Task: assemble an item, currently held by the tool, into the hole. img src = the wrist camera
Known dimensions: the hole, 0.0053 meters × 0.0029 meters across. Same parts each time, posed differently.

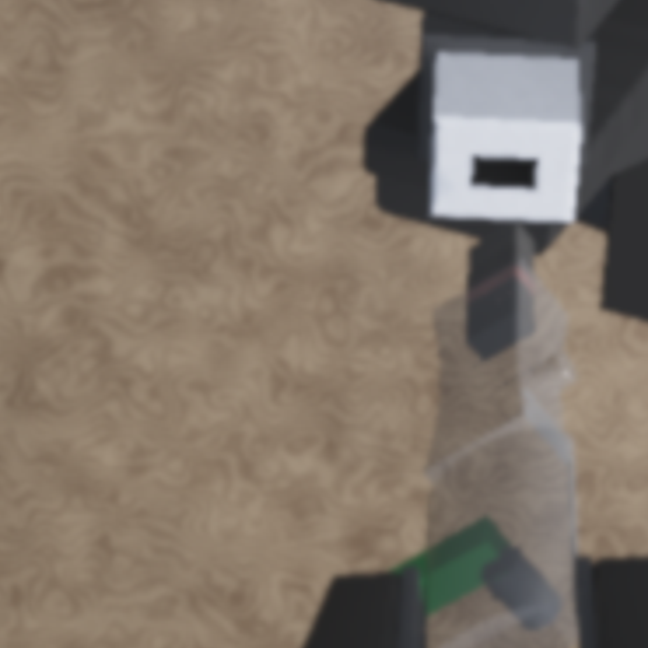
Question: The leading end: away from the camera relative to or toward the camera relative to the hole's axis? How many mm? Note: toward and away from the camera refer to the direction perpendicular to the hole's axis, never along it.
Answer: 0.0 mm
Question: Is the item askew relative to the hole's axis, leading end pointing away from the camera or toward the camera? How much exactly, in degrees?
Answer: 2.0 degrees away
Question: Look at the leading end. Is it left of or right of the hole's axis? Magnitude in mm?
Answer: 0.3 mm left
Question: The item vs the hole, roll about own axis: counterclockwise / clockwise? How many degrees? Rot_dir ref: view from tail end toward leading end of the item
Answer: 38.2 degrees counterclockwise
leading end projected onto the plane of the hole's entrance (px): (500, 172)
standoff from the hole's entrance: 10.4 mm

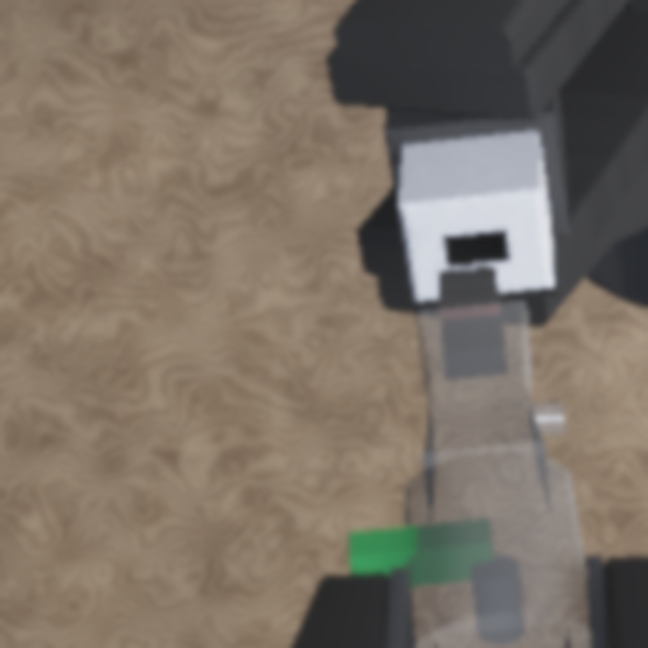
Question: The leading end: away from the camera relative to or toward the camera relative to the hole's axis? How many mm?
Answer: 4.2 mm toward
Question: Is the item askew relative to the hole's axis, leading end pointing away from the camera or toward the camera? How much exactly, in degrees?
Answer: 2.8 degrees away
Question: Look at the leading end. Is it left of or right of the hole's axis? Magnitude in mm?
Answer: 0.7 mm left
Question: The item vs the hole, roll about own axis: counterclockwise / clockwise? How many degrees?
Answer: 2.4 degrees clockwise
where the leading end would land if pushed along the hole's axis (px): (469, 204)
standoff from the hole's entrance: 12.1 mm

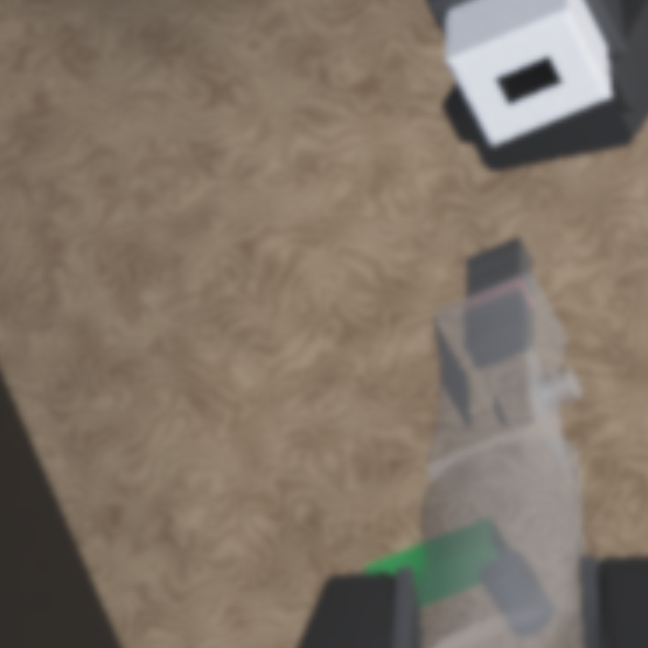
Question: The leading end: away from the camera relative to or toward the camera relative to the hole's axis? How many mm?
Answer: 0.7 mm away
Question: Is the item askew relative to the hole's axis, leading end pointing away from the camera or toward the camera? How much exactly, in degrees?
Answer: 0.2 degrees toward
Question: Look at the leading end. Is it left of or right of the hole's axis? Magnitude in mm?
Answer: 2.8 mm left
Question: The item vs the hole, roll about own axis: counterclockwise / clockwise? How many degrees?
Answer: 1.3 degrees counterclockwise
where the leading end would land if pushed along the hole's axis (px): (496, 88)
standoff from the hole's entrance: 29.7 mm

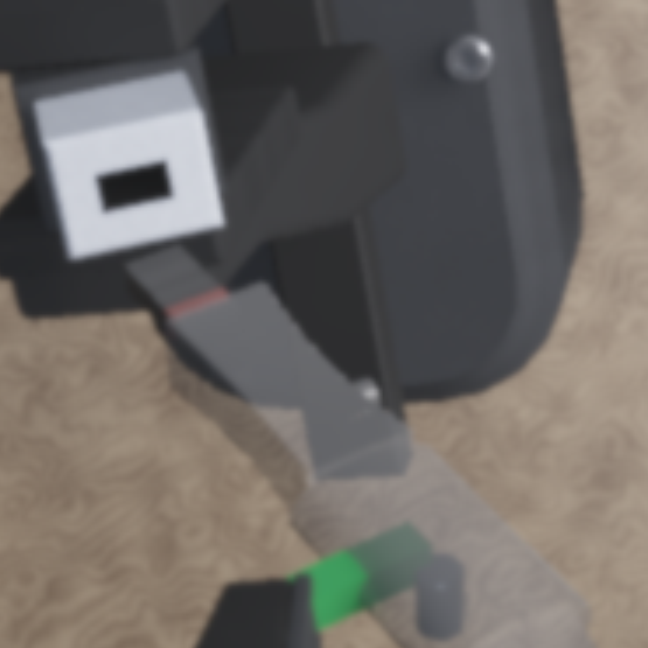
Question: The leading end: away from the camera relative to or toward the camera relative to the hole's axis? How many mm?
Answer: 5.7 mm away
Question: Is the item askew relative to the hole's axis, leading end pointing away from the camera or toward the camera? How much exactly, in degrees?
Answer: 18.8 degrees toward
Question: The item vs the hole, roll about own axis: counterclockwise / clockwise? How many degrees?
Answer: 2.6 degrees clockwise
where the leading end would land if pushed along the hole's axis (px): (149, 257)
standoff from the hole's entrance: 2.1 mm

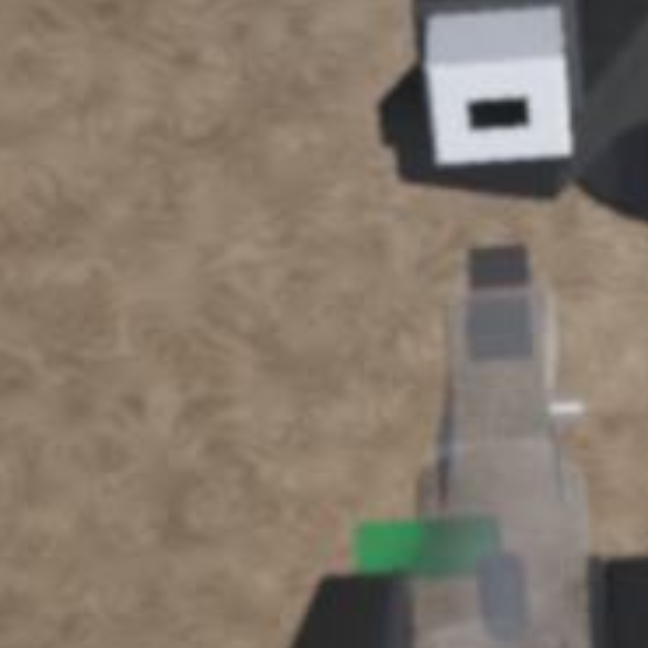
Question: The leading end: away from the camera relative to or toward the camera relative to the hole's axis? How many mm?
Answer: 0.0 mm
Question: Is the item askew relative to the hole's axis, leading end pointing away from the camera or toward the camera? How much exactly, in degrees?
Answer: 0.0 degrees
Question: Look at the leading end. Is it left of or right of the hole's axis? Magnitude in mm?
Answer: 0.0 mm
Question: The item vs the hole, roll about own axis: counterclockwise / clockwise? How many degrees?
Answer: 0.0 degrees
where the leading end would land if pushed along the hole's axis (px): (498, 113)
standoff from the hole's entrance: 24.5 mm

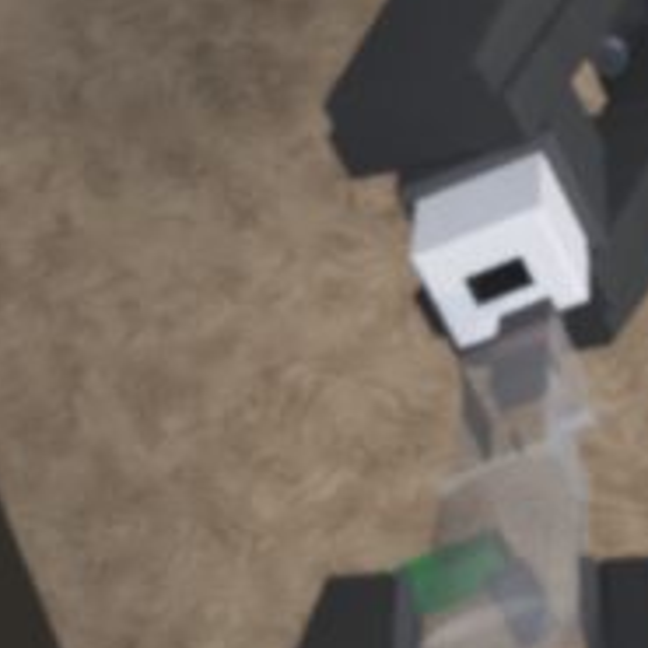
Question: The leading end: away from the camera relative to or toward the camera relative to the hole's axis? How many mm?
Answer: 2.3 mm toward
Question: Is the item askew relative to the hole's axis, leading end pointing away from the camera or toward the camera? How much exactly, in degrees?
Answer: 4.3 degrees away
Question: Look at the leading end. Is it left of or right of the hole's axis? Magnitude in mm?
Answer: 2.6 mm right
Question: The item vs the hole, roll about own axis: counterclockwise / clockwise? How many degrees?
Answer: 1.2 degrees counterclockwise
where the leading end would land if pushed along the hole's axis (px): (531, 257)
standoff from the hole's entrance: 9.8 mm

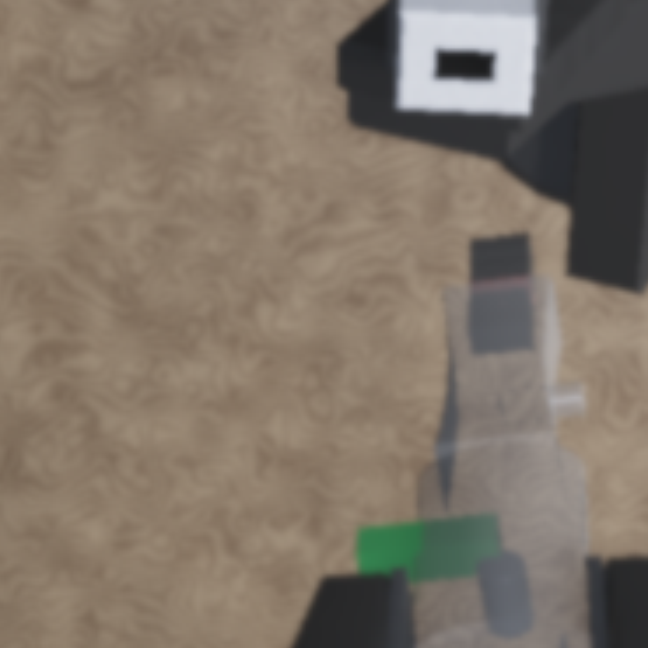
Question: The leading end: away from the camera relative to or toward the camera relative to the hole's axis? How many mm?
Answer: 1.8 mm away
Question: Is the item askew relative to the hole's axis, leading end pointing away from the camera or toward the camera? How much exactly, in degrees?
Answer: 1.3 degrees toward
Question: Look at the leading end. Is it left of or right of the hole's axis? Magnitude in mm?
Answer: 3.2 mm right
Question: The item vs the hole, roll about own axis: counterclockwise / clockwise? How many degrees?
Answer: 11.3 degrees counterclockwise
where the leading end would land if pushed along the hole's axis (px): (500, 84)
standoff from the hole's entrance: 28.3 mm
